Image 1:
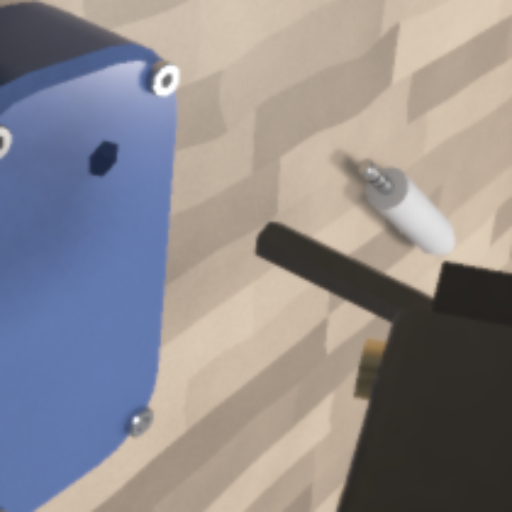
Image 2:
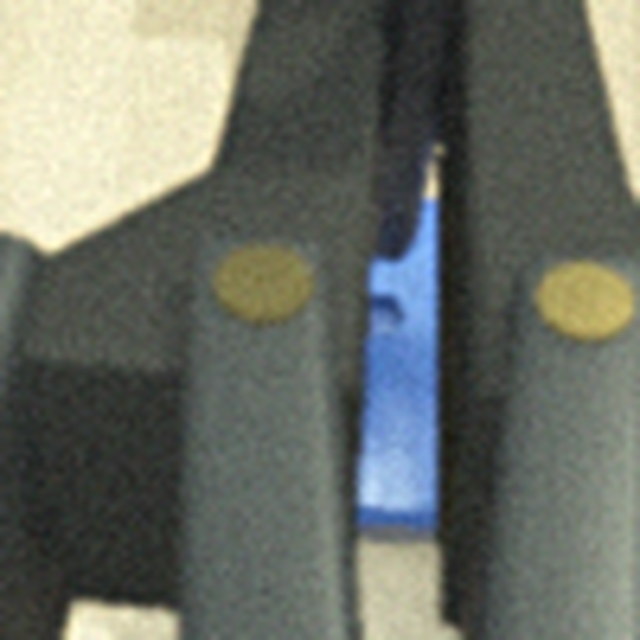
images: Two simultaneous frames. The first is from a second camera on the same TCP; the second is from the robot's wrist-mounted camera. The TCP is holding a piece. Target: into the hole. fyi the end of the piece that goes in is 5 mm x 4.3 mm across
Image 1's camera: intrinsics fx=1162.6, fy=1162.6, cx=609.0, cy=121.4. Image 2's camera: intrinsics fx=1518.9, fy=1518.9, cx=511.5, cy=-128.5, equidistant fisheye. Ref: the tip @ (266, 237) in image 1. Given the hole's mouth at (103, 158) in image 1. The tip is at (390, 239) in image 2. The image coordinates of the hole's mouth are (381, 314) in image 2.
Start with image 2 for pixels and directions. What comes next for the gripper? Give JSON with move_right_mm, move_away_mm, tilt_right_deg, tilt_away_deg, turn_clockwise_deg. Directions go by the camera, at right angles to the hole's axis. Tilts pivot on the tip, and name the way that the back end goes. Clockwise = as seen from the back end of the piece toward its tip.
{"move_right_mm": 0.1, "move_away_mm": 0.0, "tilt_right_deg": 0, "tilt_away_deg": 0, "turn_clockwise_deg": 0}
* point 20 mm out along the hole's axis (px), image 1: (229, 220)
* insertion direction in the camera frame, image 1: [-0.88, -0.36, 0.29]
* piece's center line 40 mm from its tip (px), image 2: (417, 50)
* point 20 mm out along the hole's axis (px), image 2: (388, 258)
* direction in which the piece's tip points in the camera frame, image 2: [-0.12, 0.53, 0.84]
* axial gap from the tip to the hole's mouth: 25.5 mm
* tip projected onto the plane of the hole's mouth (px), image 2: (380, 314)
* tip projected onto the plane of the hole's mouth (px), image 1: (103, 158)
